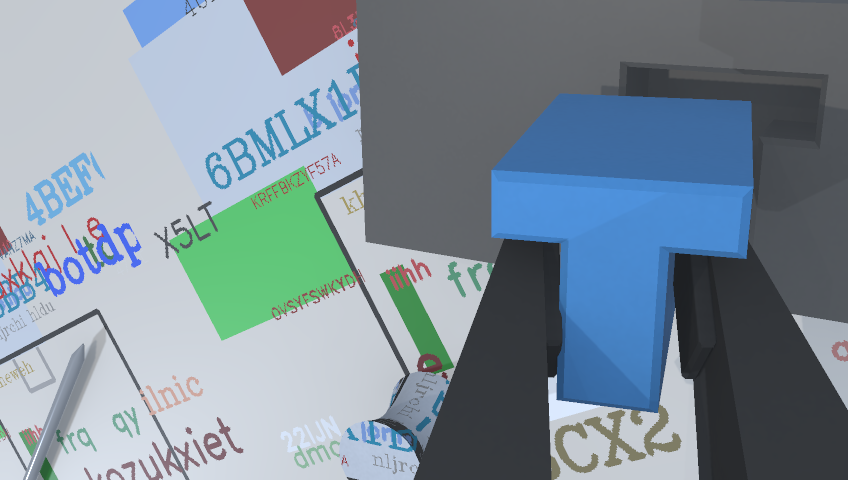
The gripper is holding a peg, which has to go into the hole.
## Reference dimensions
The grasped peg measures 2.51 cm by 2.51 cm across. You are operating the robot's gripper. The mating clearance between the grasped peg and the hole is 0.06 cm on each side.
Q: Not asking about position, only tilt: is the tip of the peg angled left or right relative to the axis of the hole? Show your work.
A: Tip at (647, 185)
30 mm back along its center line: (623, 259)
If it were straight, that would be at (573, 252)
The difference has a component of 49.9 px right
At about 8.66 px/mm, that's 49.9 / 8.66 = 5.8 mm
Its rear end leans asin(5.8 / 30) = 11° that way, so its tip points left
So: left
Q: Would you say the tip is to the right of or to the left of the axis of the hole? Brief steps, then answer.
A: Tip at (647, 185), hole at (711, 166)
Gap along the axis ≈ 6.7 mm
Pushed straight in, it lands at (661, 173)
Its miss has a component of 49.3 px left
Scale that way ≈ 7.06 px/mm
Offset = 49.3 / 7.06 = 7.0 mm
So: left
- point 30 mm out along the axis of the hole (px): (651, 228)
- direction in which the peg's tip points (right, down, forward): [0.29, -0.33, 0.90]
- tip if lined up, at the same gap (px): (699, 178)
